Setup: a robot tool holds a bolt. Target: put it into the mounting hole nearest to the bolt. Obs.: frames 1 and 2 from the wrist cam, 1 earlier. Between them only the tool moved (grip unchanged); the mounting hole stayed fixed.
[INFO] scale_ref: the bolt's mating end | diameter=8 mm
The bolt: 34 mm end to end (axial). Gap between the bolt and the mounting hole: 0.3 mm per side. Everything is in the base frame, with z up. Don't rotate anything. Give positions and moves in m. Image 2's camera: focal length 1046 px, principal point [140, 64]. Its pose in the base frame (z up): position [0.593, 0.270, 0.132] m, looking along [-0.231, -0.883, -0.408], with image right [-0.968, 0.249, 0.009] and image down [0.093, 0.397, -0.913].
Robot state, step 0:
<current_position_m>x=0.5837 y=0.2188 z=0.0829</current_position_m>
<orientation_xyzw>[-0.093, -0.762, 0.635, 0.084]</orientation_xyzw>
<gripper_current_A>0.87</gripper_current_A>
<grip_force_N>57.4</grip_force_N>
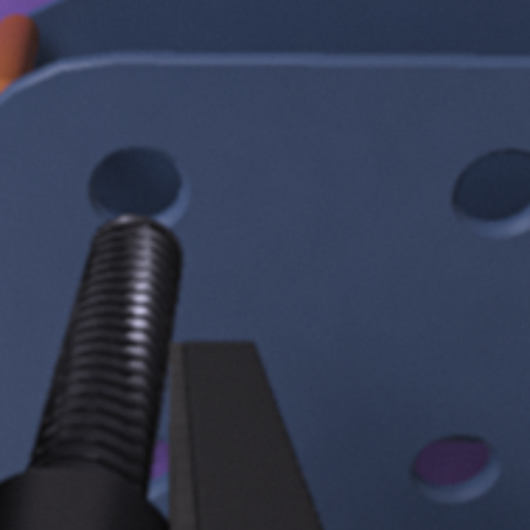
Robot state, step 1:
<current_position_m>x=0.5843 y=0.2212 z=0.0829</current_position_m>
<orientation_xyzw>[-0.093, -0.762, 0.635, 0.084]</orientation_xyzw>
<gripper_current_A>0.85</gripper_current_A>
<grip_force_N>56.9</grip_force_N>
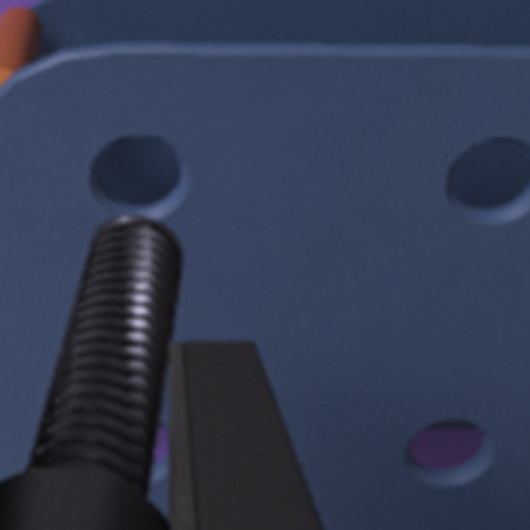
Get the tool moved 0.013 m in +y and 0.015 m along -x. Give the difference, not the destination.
x=-0.0150 y=0.0130 z=0.0000
